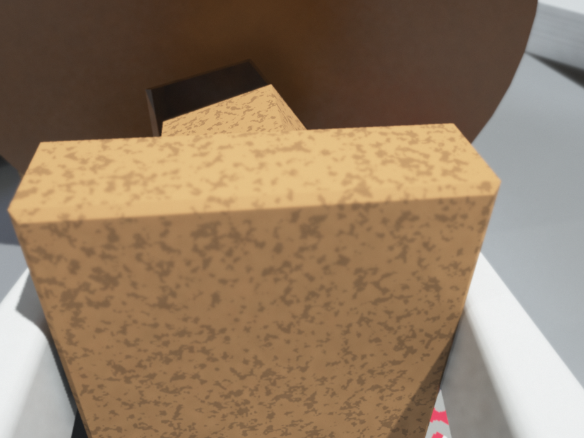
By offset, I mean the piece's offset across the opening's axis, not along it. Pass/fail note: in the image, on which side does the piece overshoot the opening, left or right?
Right
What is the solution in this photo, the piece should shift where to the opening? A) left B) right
A
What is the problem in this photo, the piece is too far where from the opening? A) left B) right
B
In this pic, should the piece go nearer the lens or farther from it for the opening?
Farther
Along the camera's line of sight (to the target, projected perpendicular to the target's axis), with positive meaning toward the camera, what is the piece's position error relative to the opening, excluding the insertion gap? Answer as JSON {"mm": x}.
{"mm": 2}
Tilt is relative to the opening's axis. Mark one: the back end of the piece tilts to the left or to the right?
right
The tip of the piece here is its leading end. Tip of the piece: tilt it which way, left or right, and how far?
4° to the right
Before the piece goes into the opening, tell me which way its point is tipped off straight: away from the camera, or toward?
Away
